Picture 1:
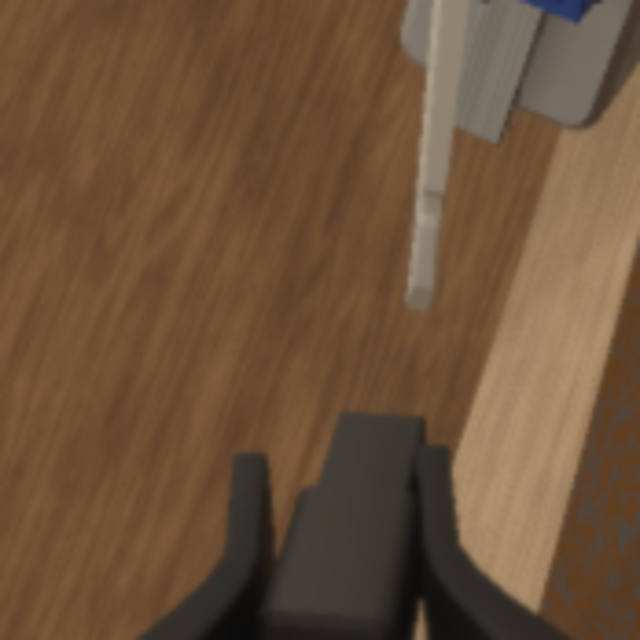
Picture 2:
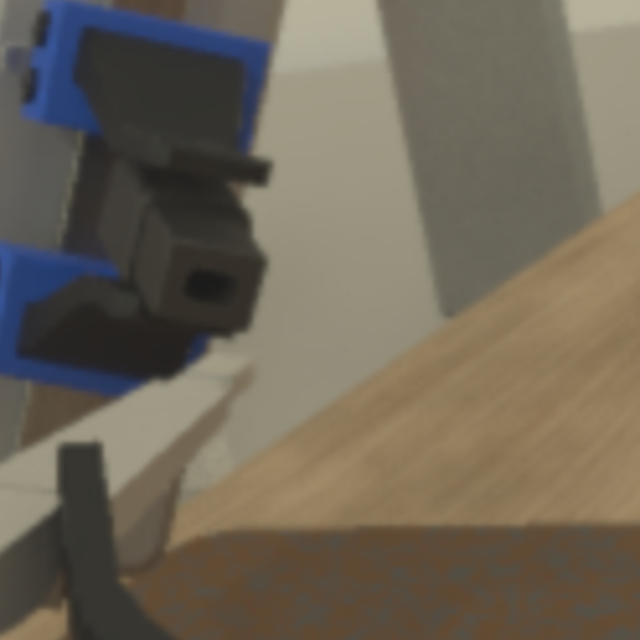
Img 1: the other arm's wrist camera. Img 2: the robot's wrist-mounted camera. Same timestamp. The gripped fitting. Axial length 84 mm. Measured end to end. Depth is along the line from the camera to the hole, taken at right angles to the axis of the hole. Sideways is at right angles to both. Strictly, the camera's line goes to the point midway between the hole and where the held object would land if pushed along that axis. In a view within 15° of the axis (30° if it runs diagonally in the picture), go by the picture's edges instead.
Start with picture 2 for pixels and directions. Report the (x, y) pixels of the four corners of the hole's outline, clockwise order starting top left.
(189, 267), (239, 276), (231, 307), (181, 297)

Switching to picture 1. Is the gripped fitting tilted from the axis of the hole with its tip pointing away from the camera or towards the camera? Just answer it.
Away

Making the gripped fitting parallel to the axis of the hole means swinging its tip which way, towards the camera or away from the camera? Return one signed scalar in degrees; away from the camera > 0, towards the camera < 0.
-26

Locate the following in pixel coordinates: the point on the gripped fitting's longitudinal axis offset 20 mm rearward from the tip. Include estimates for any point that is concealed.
(433, 172)

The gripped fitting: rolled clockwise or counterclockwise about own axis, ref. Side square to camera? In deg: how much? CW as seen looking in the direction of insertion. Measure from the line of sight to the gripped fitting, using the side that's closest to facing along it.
5° counterclockwise

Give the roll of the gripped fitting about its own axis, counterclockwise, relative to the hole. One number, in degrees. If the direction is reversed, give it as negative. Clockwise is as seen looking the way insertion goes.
+13

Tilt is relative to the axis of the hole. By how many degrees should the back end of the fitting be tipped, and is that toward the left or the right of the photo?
7°, toward the right.

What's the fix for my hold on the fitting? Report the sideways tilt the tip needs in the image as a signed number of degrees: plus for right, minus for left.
-7°

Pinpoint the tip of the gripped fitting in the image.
(419, 298)

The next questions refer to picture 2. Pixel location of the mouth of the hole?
(210, 287)

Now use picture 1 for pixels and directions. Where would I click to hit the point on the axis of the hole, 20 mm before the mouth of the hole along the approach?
(408, 363)

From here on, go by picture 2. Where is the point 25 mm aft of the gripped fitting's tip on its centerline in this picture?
(158, 424)

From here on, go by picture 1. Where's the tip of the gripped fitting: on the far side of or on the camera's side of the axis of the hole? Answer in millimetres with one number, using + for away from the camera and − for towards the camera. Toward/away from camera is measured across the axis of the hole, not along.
-3.5

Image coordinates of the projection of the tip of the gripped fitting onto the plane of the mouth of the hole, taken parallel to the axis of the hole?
(385, 430)

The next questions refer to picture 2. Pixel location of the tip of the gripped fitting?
(230, 369)

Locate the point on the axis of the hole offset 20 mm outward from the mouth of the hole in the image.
(245, 342)

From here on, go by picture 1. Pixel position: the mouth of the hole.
(384, 457)

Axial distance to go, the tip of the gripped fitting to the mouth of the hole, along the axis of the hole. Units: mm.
29.8 mm

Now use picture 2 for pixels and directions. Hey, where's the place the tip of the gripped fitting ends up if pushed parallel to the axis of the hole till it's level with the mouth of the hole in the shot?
(180, 283)
